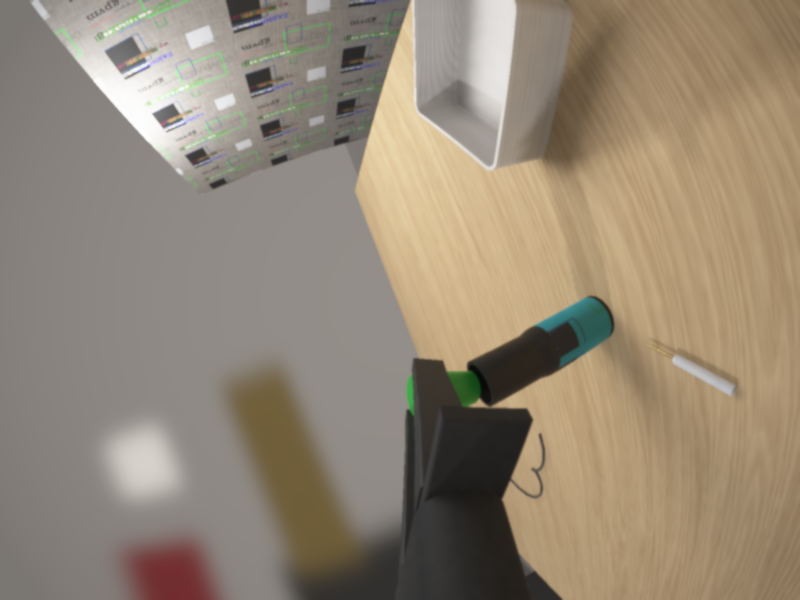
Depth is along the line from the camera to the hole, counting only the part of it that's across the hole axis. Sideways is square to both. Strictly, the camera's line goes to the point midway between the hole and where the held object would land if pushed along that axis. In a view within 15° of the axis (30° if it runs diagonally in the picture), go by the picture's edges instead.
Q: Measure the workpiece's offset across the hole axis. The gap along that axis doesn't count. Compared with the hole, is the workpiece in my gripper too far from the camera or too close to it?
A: It's too far from the camera.
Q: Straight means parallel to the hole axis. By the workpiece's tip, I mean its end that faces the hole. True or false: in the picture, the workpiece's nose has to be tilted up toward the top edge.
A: True
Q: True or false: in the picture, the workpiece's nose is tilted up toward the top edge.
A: False
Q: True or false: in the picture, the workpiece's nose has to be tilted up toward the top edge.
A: True
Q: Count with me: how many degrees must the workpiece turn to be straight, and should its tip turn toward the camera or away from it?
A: 18 degrees, toward the camera.
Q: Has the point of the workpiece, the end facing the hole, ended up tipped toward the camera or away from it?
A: Away from it
